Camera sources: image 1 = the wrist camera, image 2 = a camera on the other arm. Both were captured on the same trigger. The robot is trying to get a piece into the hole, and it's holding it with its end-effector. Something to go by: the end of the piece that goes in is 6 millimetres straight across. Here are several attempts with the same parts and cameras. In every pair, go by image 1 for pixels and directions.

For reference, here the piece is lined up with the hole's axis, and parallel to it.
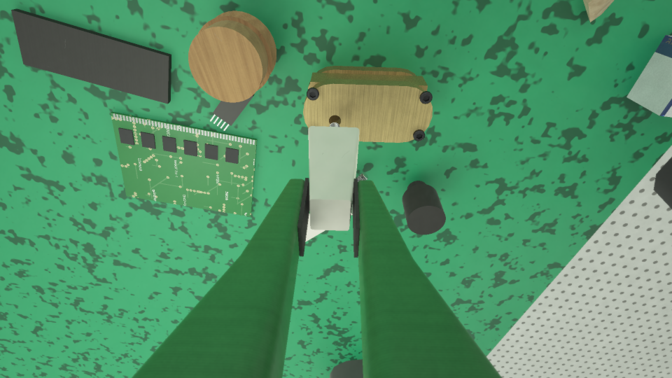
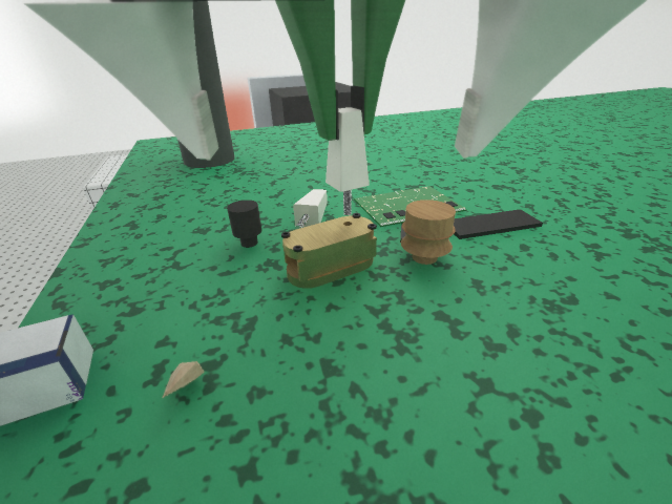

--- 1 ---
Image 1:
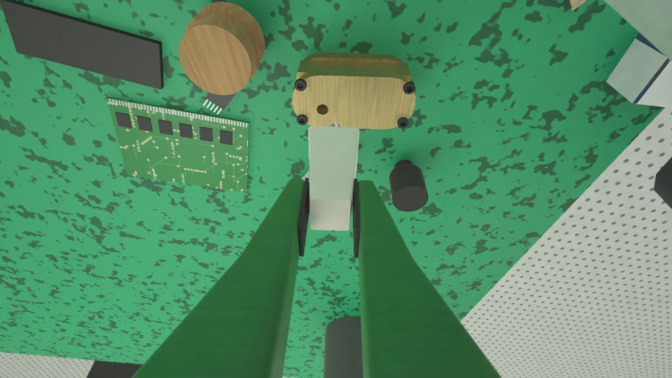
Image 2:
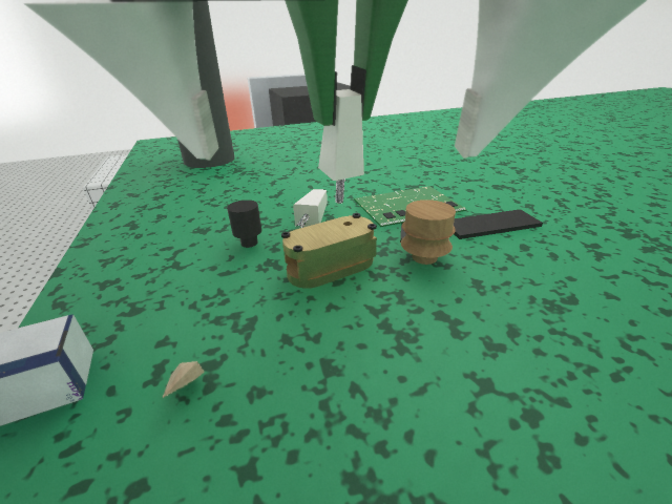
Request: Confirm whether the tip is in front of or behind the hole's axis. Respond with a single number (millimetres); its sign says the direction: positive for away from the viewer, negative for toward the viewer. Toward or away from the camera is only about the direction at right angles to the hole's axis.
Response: -1.5
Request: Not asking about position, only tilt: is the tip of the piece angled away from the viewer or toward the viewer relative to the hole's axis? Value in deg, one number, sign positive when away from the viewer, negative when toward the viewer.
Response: 7
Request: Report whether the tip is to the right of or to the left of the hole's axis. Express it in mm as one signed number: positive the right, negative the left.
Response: 7.2
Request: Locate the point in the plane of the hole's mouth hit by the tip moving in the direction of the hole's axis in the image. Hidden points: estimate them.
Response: [335, 108]

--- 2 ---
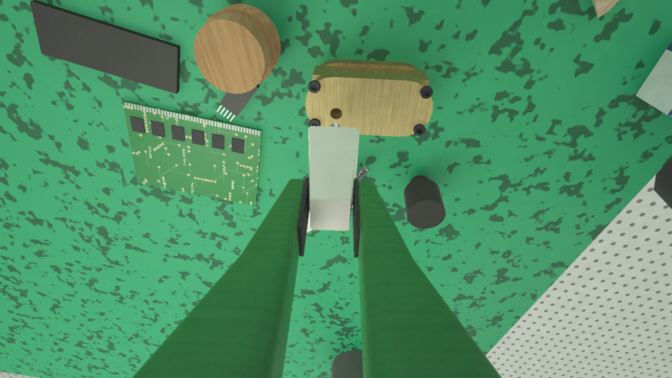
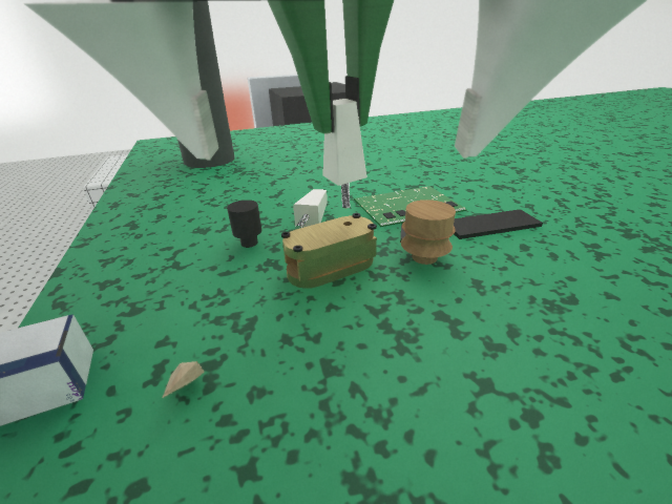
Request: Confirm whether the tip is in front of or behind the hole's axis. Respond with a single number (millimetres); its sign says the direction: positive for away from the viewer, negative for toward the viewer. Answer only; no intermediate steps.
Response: 1.6
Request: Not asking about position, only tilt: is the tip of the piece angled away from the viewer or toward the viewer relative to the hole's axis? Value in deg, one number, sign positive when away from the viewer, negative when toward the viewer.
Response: 2
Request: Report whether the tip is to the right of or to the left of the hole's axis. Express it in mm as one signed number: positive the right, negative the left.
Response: 0.3
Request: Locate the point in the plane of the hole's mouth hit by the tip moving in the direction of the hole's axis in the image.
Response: [336, 116]
